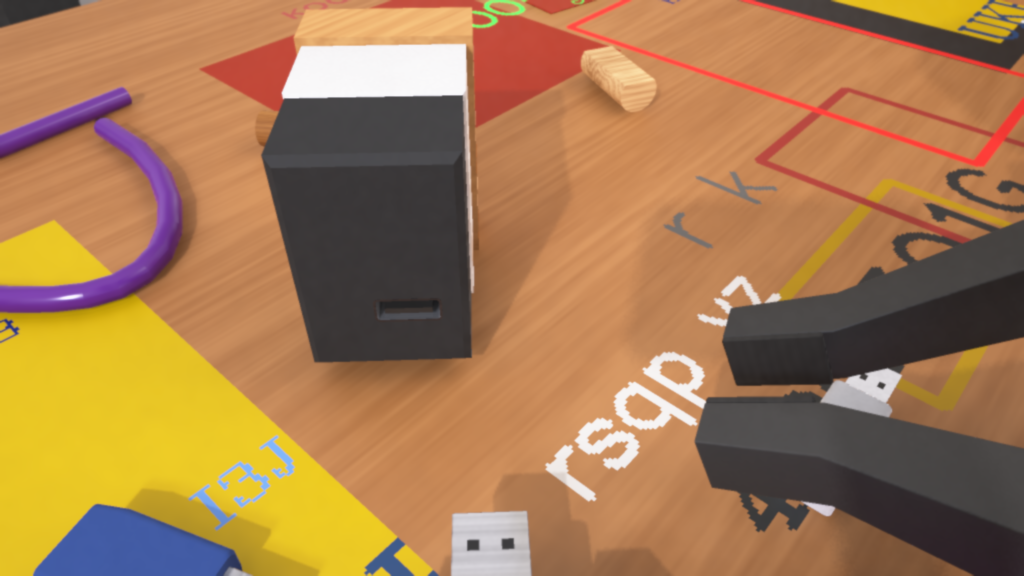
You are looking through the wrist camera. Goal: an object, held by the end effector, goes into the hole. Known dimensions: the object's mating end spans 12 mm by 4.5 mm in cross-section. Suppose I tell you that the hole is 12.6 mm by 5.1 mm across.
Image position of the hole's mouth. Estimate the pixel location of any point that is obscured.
x=408, y=310

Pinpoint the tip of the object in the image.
x=489, y=518

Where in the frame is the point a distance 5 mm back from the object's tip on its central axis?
x=490, y=547

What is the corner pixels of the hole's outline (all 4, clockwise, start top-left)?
x=374, y=301, x=438, y=299, x=440, y=318, x=378, y=320

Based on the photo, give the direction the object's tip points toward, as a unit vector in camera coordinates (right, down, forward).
[-0.04, -0.67, 0.74]

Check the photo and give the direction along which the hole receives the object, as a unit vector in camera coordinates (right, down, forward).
[-0.04, -0.66, 0.75]

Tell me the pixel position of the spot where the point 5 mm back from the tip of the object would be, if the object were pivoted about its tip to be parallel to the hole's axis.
x=490, y=547

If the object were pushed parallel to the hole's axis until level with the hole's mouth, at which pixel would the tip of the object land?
x=484, y=327

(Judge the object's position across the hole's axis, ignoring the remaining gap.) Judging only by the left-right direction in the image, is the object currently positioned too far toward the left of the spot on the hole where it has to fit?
No

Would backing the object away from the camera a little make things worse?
Yes

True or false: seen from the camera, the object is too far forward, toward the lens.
False

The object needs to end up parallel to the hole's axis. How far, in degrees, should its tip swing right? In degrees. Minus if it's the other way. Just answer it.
0
